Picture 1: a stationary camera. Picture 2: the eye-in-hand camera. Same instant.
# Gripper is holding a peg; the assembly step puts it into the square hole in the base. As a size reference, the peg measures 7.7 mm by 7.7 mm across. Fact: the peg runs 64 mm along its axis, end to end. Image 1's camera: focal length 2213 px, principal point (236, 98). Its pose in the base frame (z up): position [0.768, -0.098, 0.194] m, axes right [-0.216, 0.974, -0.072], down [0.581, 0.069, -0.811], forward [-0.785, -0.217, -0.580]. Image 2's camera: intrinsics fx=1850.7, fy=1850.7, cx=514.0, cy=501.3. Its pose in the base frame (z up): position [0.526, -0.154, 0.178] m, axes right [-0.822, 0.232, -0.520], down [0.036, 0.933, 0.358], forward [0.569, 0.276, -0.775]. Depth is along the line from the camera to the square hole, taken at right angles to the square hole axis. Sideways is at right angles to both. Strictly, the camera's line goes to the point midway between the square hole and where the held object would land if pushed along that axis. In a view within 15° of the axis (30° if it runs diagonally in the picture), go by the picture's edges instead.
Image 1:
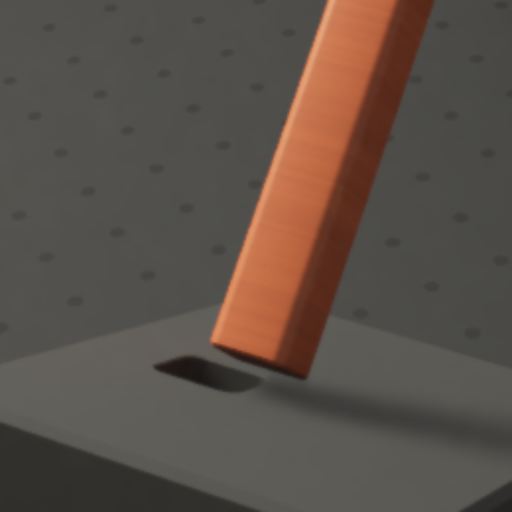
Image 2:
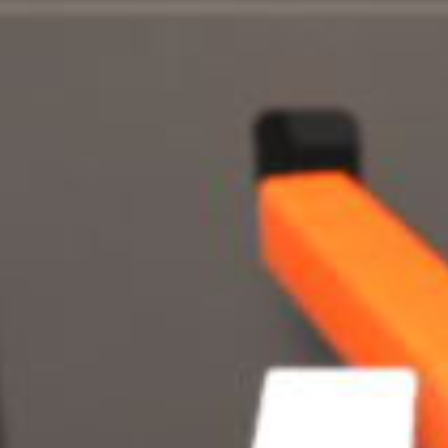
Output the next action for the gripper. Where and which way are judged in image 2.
Tilt the peg's back end 19° left and 8° farther from the camera, pivoting on its tip. Move the peg 1.5 mm left and 4.1 mm closer to the camera. Then push it straight in.

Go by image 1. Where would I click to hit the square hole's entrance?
(211, 373)

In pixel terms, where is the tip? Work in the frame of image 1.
(258, 363)

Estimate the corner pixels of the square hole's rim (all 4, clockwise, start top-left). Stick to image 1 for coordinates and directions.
(147, 367), (192, 353), (274, 379), (232, 394)

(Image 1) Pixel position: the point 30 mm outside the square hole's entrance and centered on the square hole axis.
(273, 49)

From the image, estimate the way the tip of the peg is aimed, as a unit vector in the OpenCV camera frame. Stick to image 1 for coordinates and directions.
[-0.33, 0.93, -0.19]

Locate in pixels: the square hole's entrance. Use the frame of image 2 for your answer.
(308, 162)

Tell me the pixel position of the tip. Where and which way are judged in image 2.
(305, 221)

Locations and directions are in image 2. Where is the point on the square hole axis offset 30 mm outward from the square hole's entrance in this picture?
(263, 274)

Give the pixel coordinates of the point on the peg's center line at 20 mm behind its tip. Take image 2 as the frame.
(374, 293)

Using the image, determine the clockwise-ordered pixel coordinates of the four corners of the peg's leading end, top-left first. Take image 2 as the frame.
(257, 180), (348, 171), (352, 261), (263, 270)

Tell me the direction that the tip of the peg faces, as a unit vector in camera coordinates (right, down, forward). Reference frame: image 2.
[-0.35, -0.39, 0.85]

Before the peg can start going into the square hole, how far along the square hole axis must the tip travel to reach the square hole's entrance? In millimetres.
2.3 mm

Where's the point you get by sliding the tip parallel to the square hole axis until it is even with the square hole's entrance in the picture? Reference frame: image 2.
(308, 213)

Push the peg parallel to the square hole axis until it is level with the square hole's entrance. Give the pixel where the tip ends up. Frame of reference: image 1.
(253, 387)

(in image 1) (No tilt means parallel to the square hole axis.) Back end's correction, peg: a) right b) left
b
